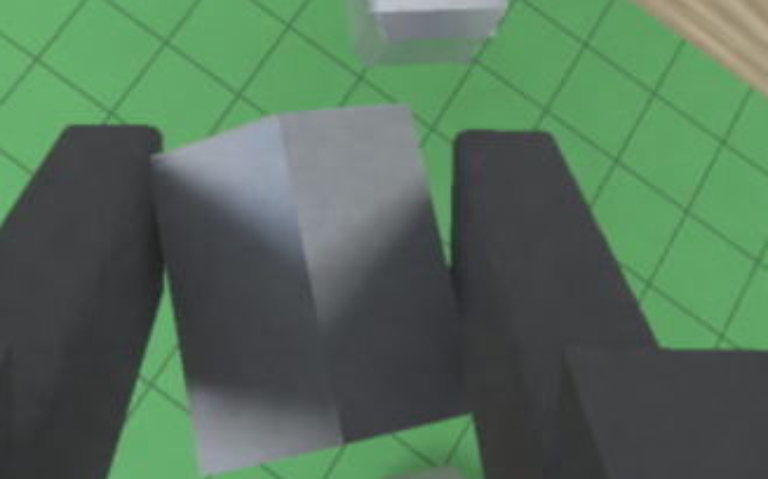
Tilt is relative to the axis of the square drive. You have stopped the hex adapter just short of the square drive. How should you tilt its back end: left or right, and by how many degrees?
Left, 8°

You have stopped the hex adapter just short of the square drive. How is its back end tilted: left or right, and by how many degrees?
Right, 8°

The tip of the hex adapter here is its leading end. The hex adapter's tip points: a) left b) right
a

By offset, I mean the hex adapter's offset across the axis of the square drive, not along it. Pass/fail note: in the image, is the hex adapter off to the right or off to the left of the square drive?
Off to the left

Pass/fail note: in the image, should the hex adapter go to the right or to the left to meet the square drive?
To the right

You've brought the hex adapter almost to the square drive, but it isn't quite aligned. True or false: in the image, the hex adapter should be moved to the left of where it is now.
False
